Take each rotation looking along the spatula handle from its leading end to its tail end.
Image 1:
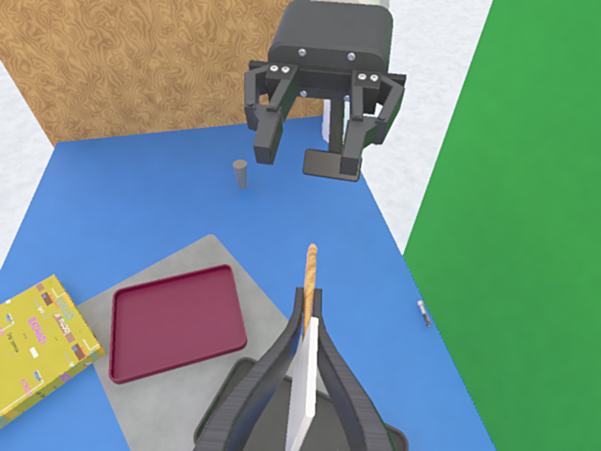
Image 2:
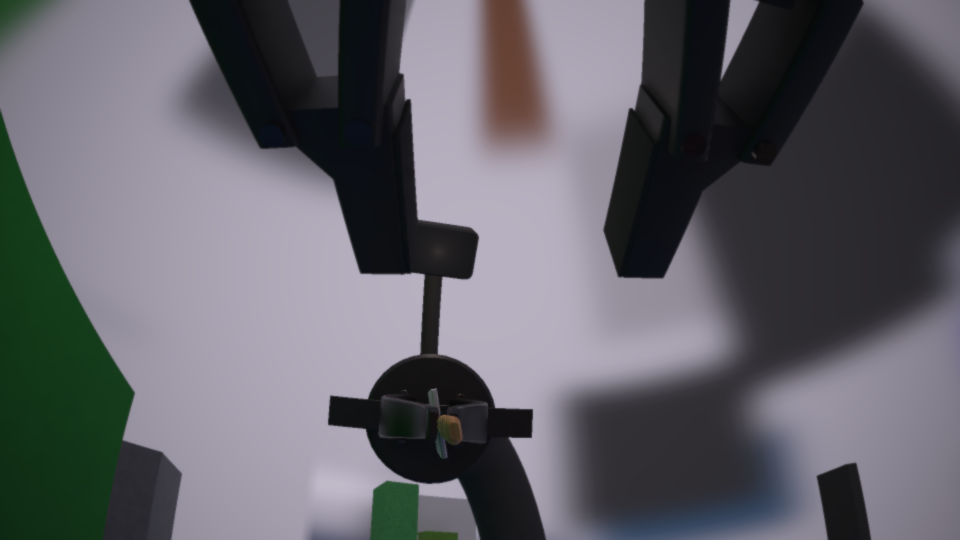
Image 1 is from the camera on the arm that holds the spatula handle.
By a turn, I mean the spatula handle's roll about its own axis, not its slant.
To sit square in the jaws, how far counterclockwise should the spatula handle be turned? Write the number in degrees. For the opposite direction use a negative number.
-12
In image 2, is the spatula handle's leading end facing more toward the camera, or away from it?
Toward
